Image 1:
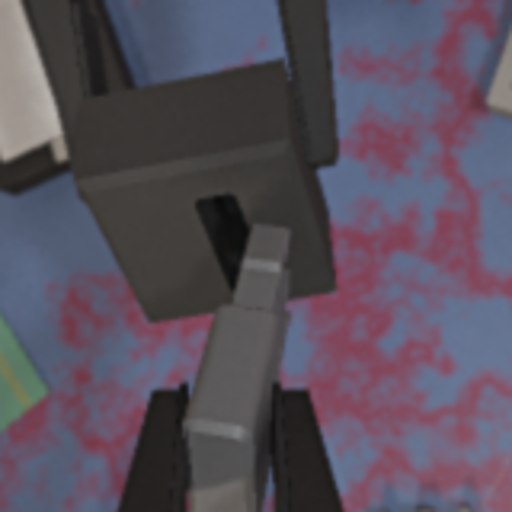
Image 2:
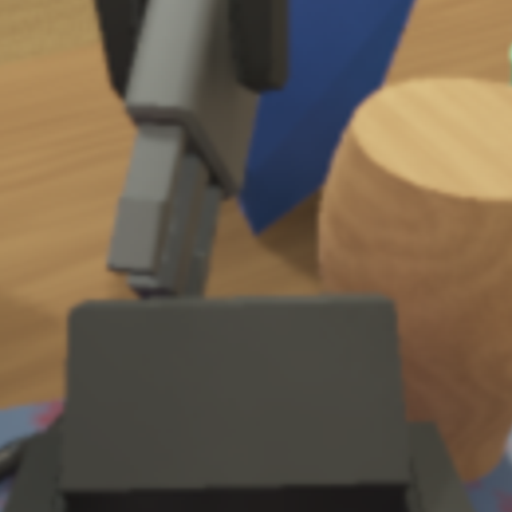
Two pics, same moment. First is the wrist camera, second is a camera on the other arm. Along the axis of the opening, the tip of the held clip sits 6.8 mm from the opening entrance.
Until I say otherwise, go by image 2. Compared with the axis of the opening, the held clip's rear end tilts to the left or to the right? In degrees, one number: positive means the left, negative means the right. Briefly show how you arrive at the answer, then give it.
Leading end at [154, 296]
30 mm back along its center line: [205, 58]
If it were straight, that would be at [156, 67]
The difference has a component of 48.9 px to the right
At about 8.23 px/mm, that's 48.9 / 8.23 = 5.9 mm
Its rear end leans asin(5.9 / 30) = 11° that way, so its leading end points to the left
Answer: -11
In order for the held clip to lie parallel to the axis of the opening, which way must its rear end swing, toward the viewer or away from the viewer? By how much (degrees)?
Away, 7°
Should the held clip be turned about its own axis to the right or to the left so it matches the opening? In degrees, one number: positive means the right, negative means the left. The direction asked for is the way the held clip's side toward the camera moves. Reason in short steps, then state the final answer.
Across its leading end, its midline runs from [131, 294] to [176, 299]
Matched to the opening, that would run from [130, 292] to [177, 301]
So it's rolled about 12° to the left
Answer: 12
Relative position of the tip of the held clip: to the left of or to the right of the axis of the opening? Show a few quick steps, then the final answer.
Leading end at [154, 296], opening at [206, 355]
Gap along the axis ≈ 6.8 mm
Pushed straight in, it lands at [153, 355]
Its miss has a component of 53.4 px to the left
Scale that way ≈ 9.19 px/mm
Offset = 53.4 / 9.19 = 5.8 mm
Answer: Left
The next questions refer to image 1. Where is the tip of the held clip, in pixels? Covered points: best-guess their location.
[272, 273]
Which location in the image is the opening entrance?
[233, 245]
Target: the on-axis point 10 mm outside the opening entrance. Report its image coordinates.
[234, 299]
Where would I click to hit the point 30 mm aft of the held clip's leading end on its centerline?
[228, 453]
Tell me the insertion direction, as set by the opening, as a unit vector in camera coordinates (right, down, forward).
[-0.02, -0.68, 0.73]
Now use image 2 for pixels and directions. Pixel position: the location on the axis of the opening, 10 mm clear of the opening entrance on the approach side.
[205, 270]
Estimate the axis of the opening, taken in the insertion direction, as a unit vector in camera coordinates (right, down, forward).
[0.03, 0.86, -0.50]
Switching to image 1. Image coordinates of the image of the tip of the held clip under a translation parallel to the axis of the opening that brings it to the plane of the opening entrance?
[270, 237]
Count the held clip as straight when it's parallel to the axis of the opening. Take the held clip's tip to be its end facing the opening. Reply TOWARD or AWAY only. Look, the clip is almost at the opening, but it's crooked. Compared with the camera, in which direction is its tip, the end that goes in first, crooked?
AWAY
